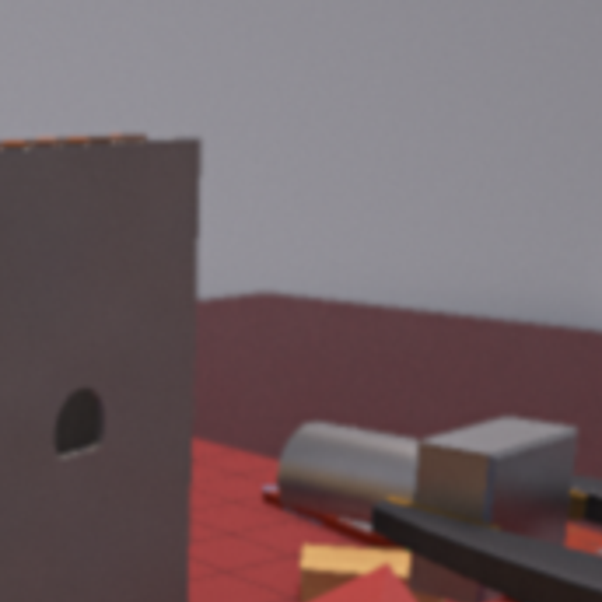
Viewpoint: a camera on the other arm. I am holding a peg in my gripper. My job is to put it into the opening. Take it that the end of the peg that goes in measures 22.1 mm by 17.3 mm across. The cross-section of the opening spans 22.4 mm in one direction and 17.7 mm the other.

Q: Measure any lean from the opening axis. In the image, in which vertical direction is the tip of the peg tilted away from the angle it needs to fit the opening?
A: Up
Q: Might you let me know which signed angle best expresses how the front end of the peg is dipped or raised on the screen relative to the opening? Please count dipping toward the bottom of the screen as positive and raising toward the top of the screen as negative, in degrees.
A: -2°
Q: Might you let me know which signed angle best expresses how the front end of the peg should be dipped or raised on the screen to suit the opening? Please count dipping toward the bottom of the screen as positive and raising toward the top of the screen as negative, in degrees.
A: +2°
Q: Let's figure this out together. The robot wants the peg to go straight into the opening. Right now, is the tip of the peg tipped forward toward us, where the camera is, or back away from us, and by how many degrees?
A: Back away from us, 9 degrees.
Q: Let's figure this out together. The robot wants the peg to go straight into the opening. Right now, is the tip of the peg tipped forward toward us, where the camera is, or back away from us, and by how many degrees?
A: Back away from us, 9 degrees.
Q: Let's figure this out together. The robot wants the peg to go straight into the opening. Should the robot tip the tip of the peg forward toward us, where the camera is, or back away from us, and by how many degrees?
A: Forward toward us, 9 degrees.
